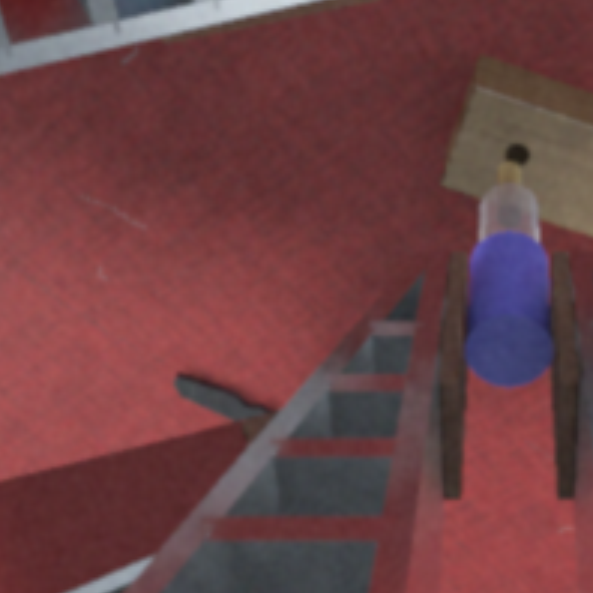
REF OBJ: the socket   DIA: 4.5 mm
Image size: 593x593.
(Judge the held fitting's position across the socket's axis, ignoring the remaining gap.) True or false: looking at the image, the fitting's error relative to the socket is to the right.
False
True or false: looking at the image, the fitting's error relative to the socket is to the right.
False
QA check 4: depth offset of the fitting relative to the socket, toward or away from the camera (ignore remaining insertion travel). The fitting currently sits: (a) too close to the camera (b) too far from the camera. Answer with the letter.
a
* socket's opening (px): (517, 154)
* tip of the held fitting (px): (509, 172)
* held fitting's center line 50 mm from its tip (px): (509, 334)
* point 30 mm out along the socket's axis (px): (511, 234)
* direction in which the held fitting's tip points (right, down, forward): [0.00, -0.54, 0.84]
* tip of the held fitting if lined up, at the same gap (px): (515, 180)
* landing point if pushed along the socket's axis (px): (511, 146)
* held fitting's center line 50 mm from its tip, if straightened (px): (496, 333)
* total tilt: 2 deg
